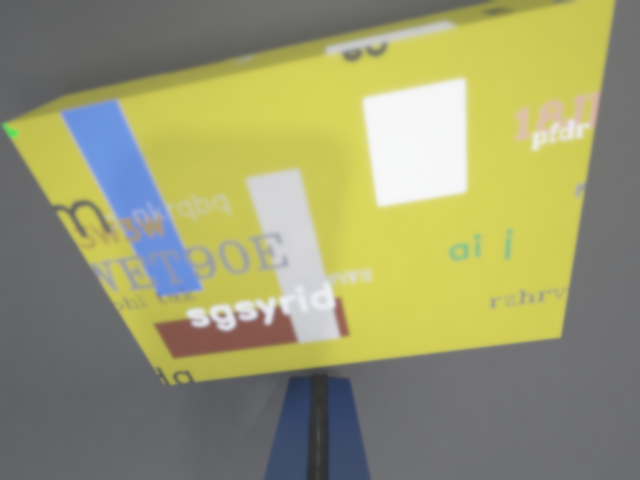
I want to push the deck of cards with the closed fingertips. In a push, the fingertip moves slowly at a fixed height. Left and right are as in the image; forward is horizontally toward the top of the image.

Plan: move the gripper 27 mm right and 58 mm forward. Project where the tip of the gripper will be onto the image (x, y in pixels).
[463, 196]

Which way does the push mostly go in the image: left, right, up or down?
up

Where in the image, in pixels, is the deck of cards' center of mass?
[324, 222]

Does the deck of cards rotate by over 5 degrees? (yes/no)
yes
